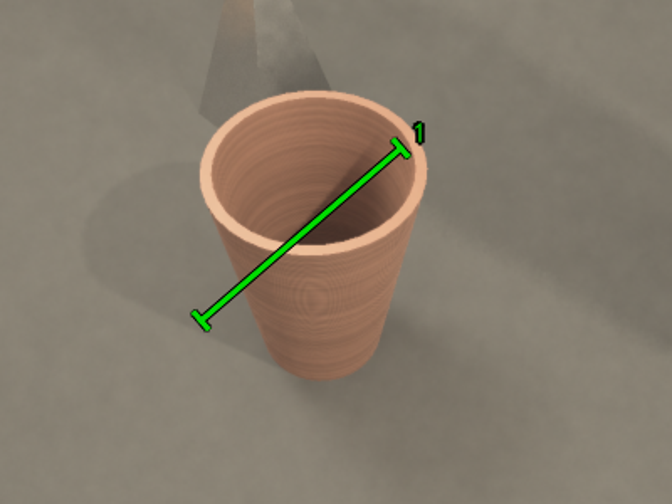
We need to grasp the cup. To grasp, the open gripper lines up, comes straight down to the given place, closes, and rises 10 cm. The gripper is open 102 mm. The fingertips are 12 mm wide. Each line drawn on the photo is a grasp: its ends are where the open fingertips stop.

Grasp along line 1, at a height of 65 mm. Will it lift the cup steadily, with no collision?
Yes
